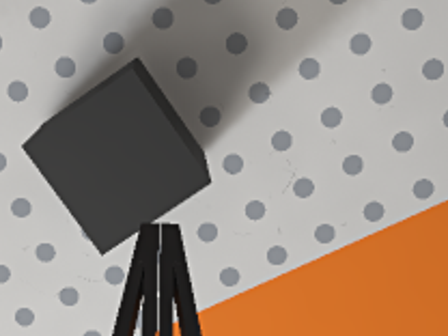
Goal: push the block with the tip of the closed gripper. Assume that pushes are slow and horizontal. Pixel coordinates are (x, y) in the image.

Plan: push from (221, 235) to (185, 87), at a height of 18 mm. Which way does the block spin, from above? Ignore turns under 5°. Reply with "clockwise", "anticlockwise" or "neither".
anticlockwise
